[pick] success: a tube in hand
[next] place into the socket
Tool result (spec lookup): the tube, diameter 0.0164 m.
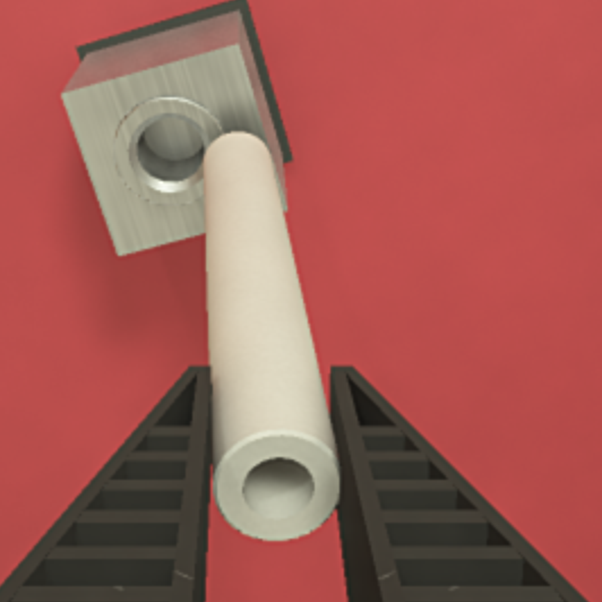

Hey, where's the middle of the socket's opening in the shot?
(170,152)
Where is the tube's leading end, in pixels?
(237,164)
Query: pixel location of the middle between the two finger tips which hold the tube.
(270,404)
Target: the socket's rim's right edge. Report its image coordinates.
(204,156)
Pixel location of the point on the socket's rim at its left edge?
(136,148)
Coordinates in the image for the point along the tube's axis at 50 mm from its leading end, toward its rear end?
(248,250)
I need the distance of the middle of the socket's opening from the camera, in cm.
25.0 cm
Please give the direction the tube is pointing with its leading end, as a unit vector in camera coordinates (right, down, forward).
[-0.05, -0.29, 0.96]
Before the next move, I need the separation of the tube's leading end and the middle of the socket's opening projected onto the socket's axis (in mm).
8 mm
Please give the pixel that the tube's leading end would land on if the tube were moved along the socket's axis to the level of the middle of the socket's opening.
(237,154)
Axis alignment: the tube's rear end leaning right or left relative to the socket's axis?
Right
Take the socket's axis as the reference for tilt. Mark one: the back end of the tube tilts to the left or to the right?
right
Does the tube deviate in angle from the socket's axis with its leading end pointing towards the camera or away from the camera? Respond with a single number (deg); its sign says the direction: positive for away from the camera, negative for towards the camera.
0.4
